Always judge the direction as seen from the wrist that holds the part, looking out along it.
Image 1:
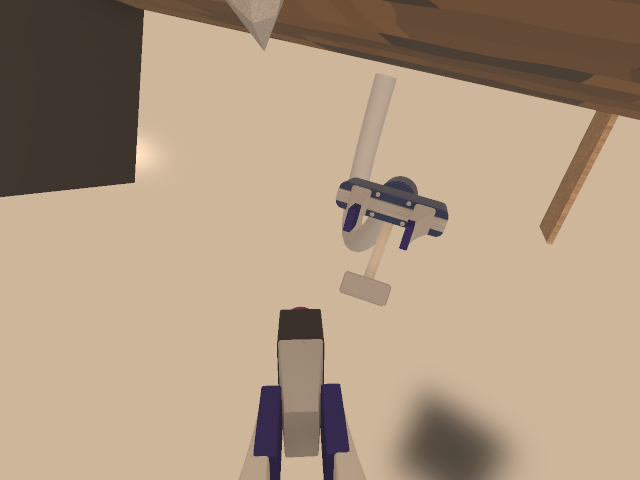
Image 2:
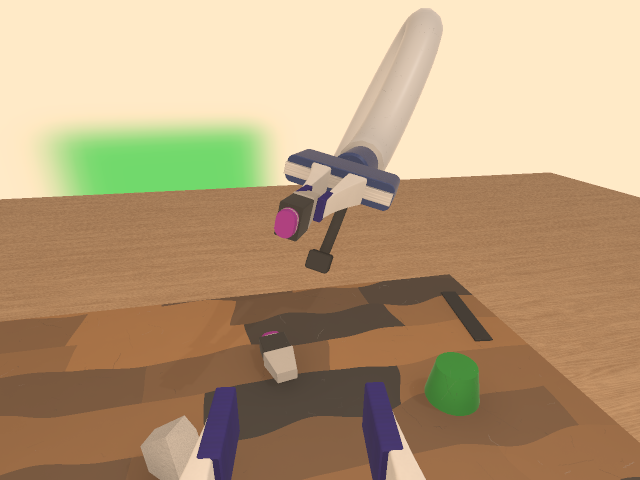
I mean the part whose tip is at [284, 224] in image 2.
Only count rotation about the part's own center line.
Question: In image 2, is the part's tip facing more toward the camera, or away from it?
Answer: toward
